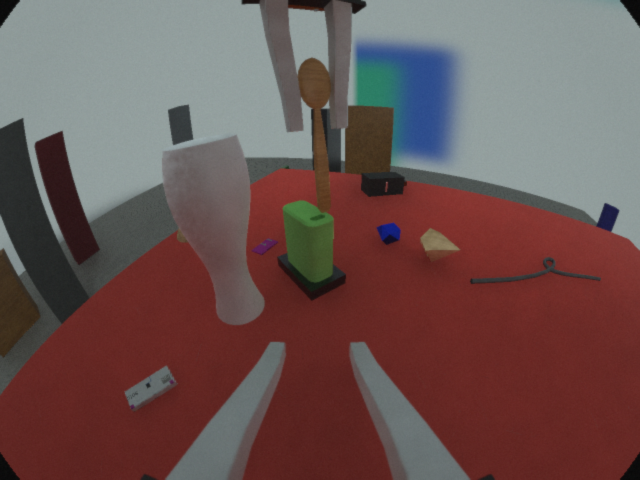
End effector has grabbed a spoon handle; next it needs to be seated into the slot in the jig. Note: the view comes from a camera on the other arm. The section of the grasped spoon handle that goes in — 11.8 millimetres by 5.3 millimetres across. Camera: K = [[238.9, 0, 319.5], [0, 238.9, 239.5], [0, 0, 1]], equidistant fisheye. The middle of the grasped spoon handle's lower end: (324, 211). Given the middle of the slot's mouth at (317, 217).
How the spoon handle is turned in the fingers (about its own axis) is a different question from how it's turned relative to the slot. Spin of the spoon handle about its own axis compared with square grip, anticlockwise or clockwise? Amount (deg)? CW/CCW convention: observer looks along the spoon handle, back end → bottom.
Hard to tell from this view: somewhere between 8° clockwise and 24° anticlockwise. A closer look or another angle would help.
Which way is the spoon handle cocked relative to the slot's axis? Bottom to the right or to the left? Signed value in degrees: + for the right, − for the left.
3
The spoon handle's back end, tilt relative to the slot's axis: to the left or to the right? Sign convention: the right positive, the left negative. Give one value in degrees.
-3
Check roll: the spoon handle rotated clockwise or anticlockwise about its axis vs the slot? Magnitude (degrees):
Can't tell exactly from this view: somewhere between 30° clockwise and 2° anticlockwise. A closer look or another angle would help.
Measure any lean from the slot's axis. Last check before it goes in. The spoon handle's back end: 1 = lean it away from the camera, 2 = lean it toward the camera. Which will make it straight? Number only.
2
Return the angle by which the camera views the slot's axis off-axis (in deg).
63°
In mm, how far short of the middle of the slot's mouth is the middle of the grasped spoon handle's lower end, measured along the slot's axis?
3.7 mm
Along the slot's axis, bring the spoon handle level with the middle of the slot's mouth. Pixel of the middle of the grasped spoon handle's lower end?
(324, 215)
